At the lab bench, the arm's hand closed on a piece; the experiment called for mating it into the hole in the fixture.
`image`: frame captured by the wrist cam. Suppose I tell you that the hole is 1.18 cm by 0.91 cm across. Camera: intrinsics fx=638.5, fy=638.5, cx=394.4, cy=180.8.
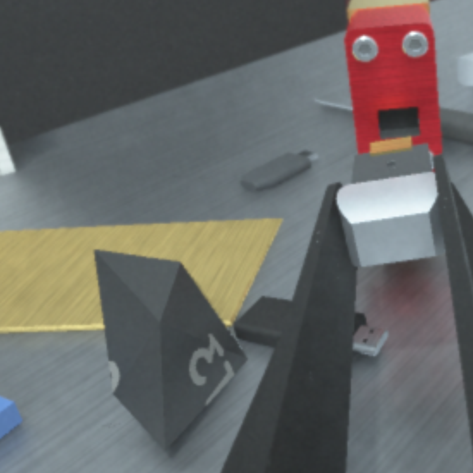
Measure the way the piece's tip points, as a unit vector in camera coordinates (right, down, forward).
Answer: [-0.01, -0.42, 0.91]
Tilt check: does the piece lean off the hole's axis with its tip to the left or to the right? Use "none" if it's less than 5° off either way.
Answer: none
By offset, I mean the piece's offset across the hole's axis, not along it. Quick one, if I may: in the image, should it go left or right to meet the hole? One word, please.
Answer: right
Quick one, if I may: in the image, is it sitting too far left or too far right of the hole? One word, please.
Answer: left
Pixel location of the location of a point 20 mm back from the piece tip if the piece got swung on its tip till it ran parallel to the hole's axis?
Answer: (393, 179)
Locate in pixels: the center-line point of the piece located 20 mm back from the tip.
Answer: (393, 179)
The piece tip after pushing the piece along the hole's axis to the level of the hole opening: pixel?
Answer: (393, 136)
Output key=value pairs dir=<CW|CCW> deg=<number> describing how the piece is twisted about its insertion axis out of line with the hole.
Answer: dir=CCW deg=4
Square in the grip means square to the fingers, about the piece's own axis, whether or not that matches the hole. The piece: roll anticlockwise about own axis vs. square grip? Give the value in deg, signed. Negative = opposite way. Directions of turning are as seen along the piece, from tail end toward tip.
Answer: -7
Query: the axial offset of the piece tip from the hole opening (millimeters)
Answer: 10
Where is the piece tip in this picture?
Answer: (393, 149)
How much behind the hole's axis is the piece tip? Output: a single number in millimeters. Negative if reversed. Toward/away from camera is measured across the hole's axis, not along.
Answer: 4
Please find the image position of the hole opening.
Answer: (398, 123)
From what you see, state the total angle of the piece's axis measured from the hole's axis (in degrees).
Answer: 0
